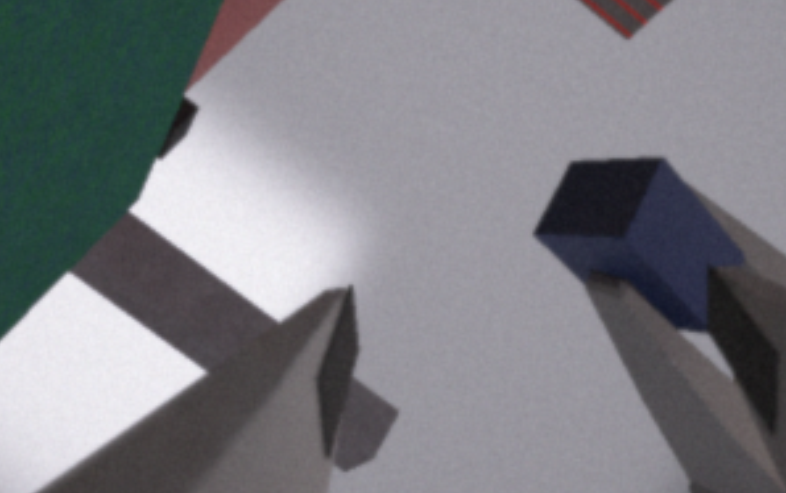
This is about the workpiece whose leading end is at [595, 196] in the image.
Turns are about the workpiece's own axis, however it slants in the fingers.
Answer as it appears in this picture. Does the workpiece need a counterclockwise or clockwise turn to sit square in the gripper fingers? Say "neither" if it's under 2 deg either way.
Clockwise
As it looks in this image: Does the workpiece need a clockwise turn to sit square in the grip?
Yes
